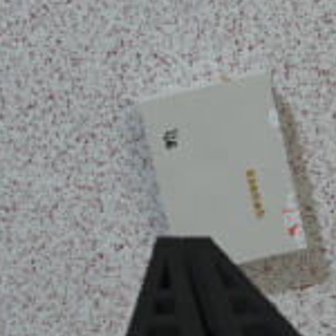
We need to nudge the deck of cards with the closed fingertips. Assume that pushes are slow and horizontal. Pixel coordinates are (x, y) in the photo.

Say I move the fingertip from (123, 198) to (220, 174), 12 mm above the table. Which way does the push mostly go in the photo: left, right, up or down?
right

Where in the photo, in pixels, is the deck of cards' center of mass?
(220, 171)

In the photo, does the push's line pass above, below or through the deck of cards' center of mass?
Through it

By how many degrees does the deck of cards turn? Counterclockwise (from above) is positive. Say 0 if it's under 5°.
0
